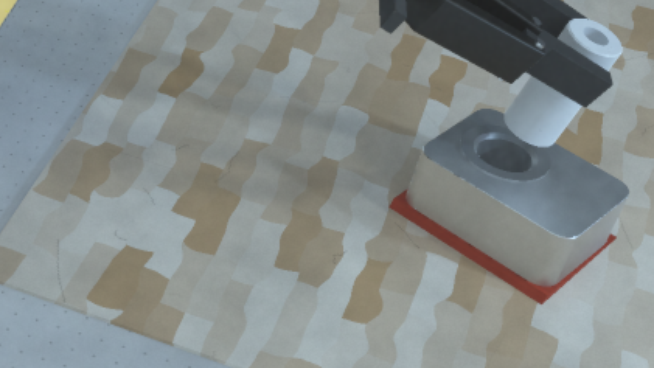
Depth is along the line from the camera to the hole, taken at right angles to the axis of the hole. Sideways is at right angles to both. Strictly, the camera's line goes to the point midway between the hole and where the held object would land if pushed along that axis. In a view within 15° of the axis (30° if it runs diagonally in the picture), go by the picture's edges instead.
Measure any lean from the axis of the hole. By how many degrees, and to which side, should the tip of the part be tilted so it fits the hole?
11° to the right
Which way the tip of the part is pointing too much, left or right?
It points too much to the left.
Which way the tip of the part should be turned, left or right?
It should be turned to the right.
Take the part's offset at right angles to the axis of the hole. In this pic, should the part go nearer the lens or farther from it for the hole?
Nearer
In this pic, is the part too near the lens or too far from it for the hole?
Too far
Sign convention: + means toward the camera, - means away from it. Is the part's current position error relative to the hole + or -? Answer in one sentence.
The error is -.
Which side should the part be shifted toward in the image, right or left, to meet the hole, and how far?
Left, 5.6 mm
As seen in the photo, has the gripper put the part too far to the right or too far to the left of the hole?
It has put it too far to the right.
